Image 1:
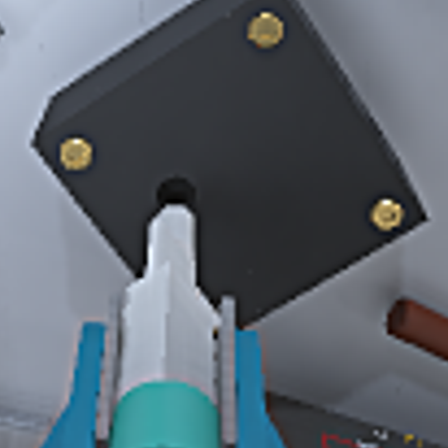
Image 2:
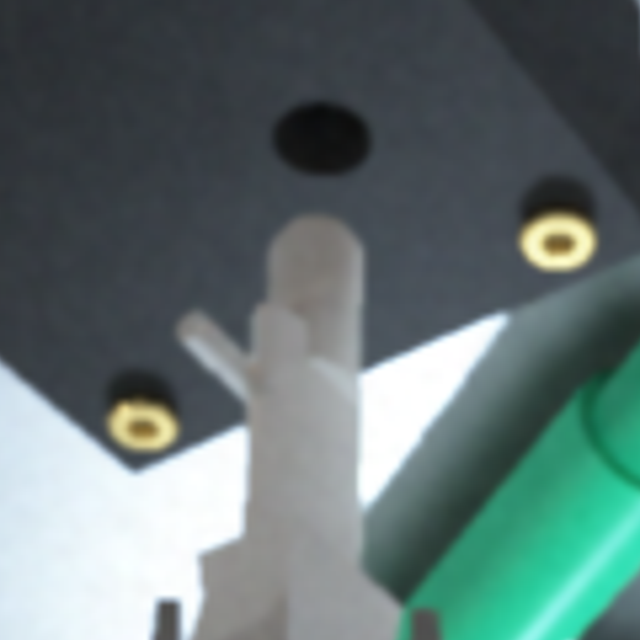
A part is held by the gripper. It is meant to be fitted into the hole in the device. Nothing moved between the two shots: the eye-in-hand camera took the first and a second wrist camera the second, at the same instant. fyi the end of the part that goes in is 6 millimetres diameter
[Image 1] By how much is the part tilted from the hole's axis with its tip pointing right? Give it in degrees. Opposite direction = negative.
0.0
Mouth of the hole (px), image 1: [176, 195]
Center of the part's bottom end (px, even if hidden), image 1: [175, 219]
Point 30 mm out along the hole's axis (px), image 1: [172, 280]
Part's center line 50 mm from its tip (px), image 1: [167, 399]
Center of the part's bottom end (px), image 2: [317, 241]
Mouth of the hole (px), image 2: [322, 140]
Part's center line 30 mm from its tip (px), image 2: [298, 616]
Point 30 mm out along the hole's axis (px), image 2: [305, 485]
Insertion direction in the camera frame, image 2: [-0.02, -0.78, 0.63]
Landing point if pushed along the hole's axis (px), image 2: [322, 140]
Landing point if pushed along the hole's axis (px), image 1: [176, 195]
